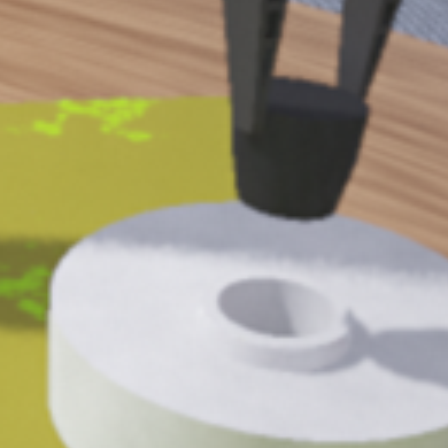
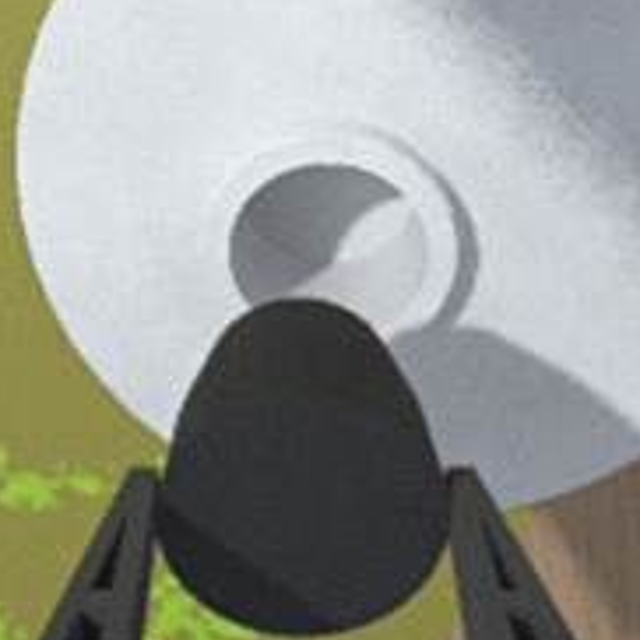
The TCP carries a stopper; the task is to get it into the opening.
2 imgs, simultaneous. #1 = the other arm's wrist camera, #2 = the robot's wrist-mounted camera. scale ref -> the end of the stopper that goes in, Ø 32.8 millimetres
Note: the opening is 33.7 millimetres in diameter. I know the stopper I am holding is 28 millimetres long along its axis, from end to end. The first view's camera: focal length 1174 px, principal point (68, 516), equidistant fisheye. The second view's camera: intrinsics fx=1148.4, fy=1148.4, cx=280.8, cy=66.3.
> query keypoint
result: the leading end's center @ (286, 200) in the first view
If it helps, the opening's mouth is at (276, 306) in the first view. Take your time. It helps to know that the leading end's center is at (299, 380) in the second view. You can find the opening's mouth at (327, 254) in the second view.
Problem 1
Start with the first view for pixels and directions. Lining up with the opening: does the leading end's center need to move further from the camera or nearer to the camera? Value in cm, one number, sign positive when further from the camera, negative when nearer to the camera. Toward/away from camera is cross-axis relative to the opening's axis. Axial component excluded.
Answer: 0.40
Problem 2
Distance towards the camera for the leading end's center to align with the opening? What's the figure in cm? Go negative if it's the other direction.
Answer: -0.40
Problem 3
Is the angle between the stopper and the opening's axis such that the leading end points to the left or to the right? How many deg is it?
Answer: Left, 1.6 deg
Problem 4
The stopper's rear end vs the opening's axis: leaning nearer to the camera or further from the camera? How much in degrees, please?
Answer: Further, 1.9 deg
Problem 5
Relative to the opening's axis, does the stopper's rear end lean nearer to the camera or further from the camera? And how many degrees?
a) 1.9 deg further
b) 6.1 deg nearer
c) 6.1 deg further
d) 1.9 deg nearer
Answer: a
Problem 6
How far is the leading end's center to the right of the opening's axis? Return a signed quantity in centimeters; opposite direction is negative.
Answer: -0.12
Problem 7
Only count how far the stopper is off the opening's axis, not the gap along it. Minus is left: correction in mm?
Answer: 1.2 mm
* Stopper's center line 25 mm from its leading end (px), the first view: (300, 110)
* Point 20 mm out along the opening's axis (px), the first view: (285, 242)
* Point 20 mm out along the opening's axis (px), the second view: (327, 317)
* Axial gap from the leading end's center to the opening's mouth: 3.41 cm
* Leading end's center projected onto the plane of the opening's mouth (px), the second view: (304, 263)
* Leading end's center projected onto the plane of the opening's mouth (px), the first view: (271, 312)
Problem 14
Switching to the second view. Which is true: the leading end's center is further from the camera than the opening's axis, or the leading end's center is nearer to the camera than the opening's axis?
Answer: Further
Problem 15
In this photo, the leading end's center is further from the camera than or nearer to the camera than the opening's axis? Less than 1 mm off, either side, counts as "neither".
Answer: Further
